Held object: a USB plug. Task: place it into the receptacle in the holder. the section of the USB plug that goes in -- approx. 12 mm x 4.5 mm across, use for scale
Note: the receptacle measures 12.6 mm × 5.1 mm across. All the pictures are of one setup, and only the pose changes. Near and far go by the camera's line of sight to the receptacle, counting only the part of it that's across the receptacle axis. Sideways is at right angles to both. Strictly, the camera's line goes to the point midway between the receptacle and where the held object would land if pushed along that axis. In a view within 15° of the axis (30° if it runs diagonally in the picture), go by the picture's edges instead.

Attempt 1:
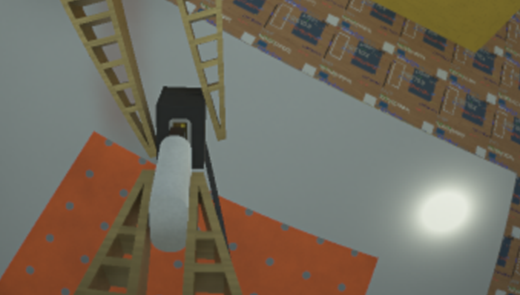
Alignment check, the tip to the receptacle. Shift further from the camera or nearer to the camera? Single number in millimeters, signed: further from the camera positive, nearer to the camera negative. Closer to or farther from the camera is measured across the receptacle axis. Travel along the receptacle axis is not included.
6

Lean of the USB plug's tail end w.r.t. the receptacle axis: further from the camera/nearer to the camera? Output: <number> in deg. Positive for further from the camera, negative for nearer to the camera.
2

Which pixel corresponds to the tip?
(177, 143)

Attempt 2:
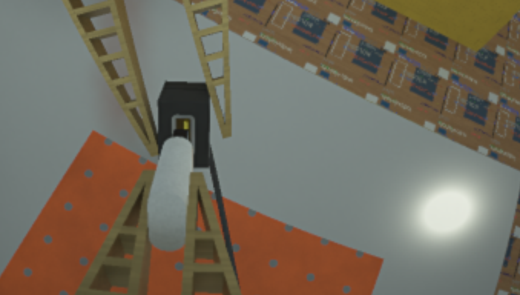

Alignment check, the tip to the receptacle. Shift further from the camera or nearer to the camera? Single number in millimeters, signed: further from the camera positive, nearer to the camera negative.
0

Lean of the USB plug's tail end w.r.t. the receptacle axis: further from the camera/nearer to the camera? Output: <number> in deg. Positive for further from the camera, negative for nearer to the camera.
0

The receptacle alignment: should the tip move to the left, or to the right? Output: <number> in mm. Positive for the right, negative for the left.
0

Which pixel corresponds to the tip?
(181, 146)

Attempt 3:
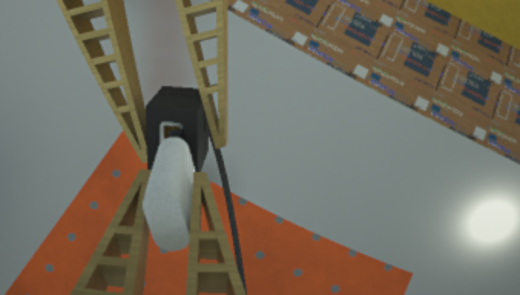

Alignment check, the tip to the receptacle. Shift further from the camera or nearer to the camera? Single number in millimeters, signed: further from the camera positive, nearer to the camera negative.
2

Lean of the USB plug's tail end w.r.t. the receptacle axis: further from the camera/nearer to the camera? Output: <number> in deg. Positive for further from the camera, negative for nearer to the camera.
-3

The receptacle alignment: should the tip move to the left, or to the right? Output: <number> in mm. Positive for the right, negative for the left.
-3

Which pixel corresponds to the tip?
(181, 146)

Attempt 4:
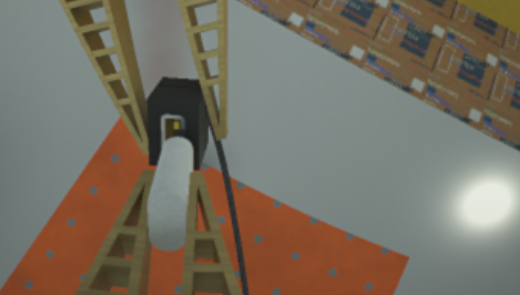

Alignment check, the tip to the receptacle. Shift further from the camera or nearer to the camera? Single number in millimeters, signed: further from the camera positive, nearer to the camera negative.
-1

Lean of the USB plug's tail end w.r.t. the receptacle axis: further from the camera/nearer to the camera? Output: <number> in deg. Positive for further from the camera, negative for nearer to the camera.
-5

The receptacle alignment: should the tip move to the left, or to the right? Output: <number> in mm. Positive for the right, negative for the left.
-4

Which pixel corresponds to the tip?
(181, 146)

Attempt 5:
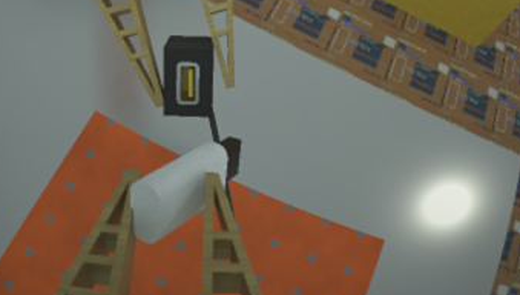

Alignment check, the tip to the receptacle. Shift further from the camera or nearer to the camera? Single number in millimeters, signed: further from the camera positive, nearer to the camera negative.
-16

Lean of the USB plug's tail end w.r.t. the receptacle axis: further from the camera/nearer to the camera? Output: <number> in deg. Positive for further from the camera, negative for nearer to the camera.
-1

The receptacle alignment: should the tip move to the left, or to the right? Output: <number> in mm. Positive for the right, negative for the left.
-16

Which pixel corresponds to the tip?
(233, 155)

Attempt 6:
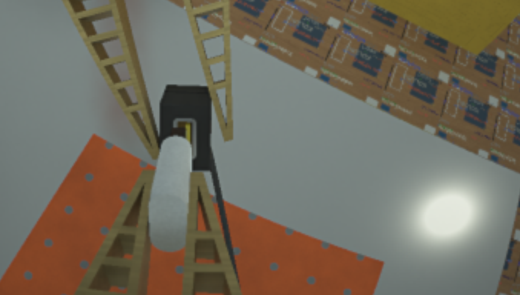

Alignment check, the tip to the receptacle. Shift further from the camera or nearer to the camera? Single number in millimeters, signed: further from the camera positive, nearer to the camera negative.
2

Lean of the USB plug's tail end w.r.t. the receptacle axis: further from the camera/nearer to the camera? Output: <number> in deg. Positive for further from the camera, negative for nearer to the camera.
2

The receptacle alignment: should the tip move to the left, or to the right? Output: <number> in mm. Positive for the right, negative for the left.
2

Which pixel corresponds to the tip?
(179, 144)

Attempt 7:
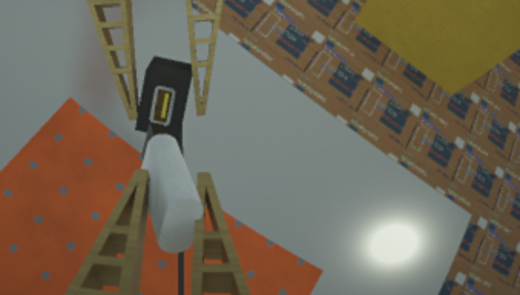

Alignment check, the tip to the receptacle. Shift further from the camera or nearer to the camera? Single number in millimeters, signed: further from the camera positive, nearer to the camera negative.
-1

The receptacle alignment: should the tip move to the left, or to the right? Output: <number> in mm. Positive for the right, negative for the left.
-1

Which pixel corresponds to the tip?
(152, 139)

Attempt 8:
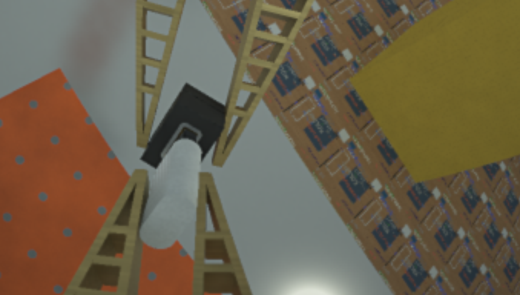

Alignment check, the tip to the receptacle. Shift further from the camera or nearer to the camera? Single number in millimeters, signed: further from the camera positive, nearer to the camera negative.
0

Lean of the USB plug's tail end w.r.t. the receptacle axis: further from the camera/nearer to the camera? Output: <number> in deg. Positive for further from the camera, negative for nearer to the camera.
1

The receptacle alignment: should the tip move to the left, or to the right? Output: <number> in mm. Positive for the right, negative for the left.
0

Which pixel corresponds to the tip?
(181, 146)
